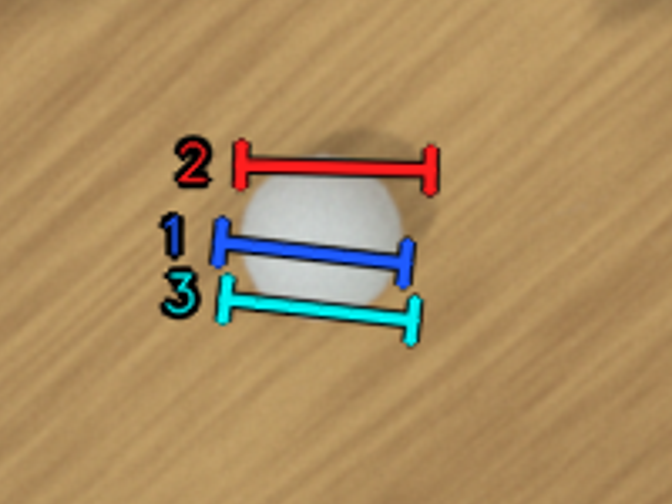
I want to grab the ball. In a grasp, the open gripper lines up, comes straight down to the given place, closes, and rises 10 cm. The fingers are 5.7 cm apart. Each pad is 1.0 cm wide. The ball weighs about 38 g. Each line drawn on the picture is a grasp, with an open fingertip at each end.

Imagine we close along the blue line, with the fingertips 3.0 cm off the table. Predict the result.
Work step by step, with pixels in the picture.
Open fingertips: (220, 242) and (405, 263)
Way in: clear.
The fingers overlap it by 1.9 cm from their tips.
Width at the pads: 4.7 cm
Once gripped, the pads press on it about 10° from head-on.
Weight: about 38 g
Center of mass: (321, 236), 0.4 cm horizontally from the middle of where it's gripped
The pads can hold that.
Answer: It's held firmly, and lifts cleanly.
